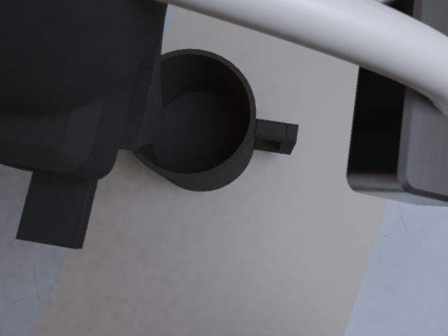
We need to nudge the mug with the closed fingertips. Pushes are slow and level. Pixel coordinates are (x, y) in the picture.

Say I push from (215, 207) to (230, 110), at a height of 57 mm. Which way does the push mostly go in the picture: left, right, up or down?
up

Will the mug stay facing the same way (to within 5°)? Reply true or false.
false
